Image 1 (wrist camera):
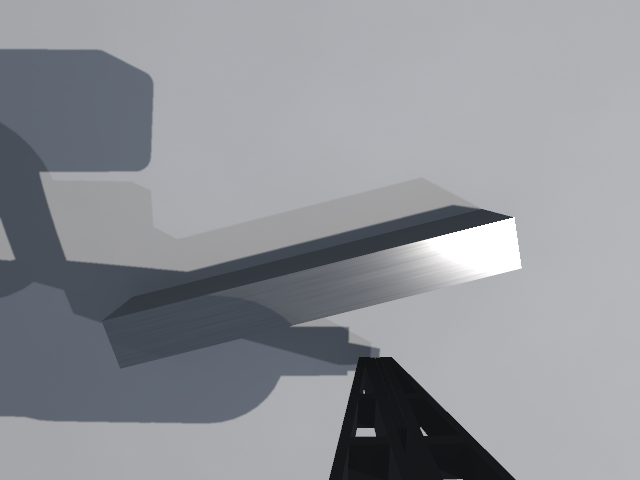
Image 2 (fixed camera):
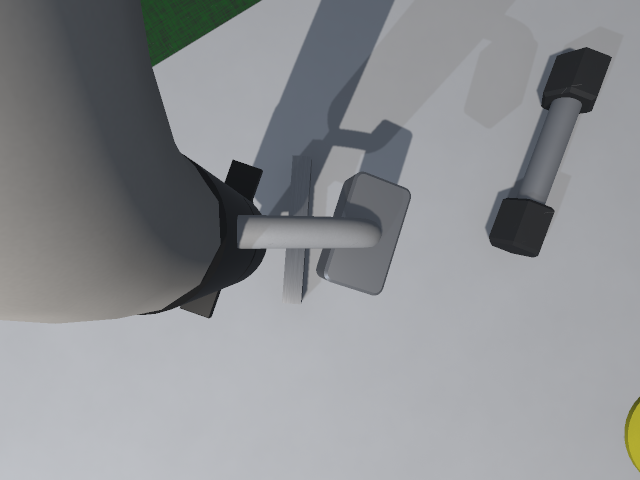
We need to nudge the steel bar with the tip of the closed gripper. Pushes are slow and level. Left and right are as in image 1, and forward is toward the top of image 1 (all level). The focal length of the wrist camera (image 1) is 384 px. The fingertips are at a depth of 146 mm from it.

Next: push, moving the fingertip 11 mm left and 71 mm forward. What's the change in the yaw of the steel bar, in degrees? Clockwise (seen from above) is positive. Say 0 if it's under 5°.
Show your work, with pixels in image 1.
The push goes from (374, 368) to (348, 181).
In image 1, it goes mostly up.
The center of mass is at (312, 283).
The push's line passes right of the center of mass.
Pushing up, right of the center of mass, turns it counterclockwise.
Answer: -37
